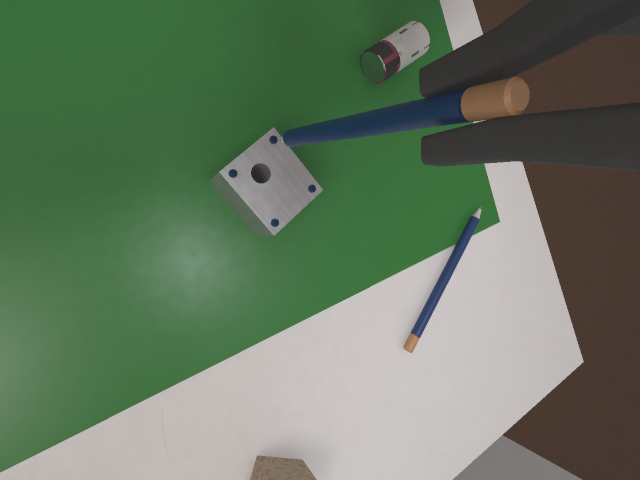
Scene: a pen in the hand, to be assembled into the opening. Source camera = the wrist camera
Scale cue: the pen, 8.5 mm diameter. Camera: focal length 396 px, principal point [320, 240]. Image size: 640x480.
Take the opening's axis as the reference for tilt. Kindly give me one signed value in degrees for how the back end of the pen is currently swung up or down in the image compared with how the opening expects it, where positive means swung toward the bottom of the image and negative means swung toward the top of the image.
+8°

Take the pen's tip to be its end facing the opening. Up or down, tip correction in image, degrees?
Down 8°

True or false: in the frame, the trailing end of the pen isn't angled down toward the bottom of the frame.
False

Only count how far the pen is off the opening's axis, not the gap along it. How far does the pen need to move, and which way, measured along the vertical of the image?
15.2 mm toward the bottom

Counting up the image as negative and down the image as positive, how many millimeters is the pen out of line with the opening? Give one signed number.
-15.2 mm

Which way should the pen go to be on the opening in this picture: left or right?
left

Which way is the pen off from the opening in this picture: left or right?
right

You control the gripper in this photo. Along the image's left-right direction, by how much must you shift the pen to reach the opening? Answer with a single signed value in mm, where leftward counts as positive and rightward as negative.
+4.8 mm

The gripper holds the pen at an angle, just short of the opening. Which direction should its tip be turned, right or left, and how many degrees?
Right, 4 degrees

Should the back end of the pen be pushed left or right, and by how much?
Left, 4°

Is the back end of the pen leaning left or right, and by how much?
Right, 4°
